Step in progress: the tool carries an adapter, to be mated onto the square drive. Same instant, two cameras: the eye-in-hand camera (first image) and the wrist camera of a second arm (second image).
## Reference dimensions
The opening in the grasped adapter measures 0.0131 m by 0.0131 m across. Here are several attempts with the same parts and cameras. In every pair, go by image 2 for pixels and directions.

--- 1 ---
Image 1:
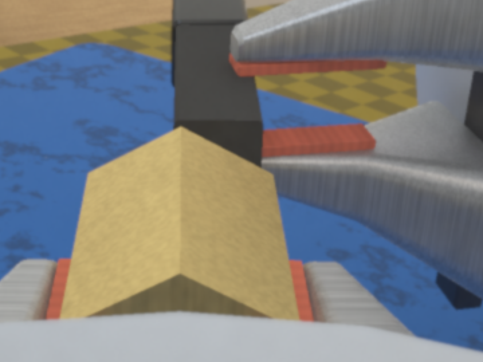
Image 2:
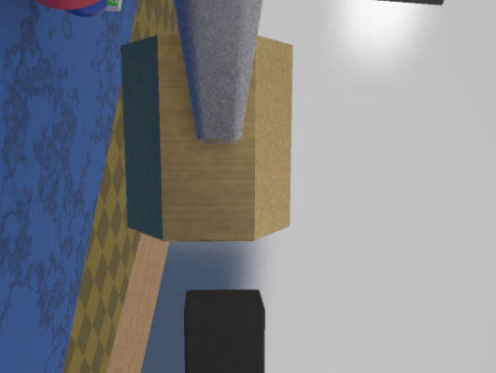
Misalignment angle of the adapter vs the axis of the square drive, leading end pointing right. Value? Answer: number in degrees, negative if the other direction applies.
0

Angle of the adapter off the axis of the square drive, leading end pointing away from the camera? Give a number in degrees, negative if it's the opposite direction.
0

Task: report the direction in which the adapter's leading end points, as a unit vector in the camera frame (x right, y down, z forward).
[0.00, 0.98, 0.20]

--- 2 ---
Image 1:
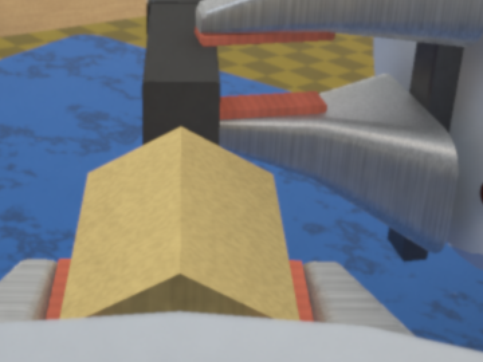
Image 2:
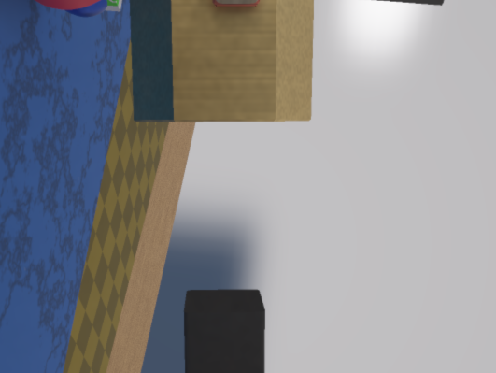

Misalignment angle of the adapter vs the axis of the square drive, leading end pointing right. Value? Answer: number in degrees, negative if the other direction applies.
0

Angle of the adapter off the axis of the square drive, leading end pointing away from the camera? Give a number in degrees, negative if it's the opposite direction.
0

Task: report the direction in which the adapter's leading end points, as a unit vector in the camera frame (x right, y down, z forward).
[0.00, 0.98, 0.20]

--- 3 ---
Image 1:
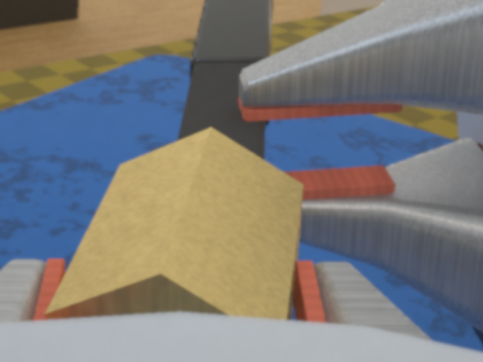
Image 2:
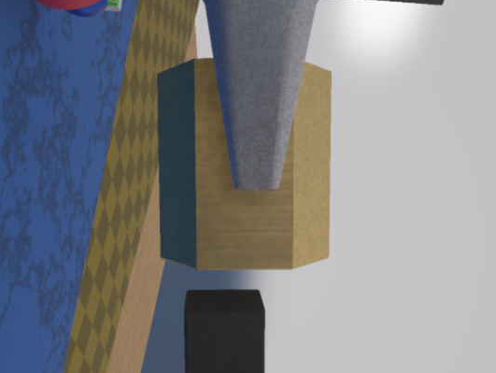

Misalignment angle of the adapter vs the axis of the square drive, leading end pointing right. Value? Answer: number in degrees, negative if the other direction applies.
0

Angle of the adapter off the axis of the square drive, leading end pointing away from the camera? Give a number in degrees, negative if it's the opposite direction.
-5

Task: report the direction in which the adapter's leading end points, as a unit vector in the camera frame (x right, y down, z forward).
[0.01, 0.99, 0.11]

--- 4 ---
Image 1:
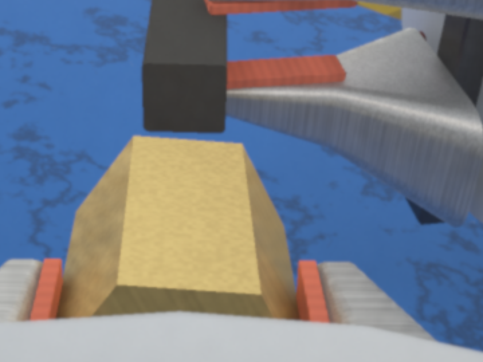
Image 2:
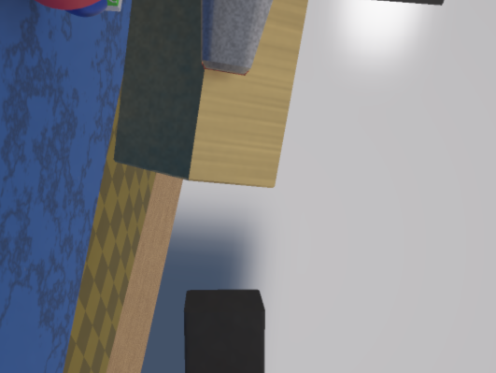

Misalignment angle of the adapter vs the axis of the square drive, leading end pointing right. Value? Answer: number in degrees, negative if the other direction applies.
-9

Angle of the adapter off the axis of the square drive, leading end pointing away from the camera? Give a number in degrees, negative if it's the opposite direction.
2

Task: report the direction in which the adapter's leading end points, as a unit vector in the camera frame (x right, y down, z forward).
[-0.16, 0.96, 0.23]

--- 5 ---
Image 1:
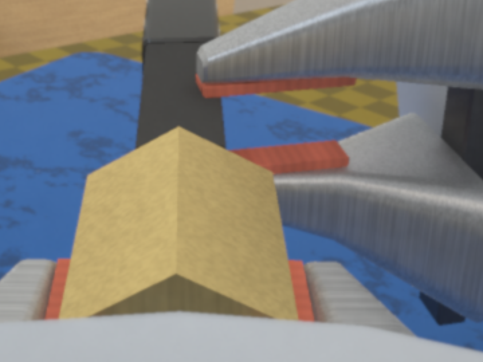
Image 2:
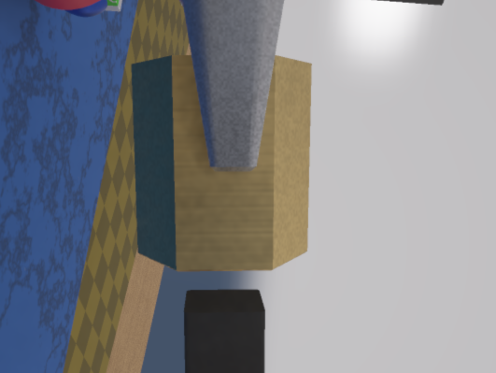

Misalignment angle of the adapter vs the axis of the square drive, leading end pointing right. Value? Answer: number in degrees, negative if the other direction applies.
0

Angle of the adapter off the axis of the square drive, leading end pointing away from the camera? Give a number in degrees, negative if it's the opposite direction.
0

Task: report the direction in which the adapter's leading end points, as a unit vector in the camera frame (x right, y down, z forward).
[0.01, 0.98, 0.20]
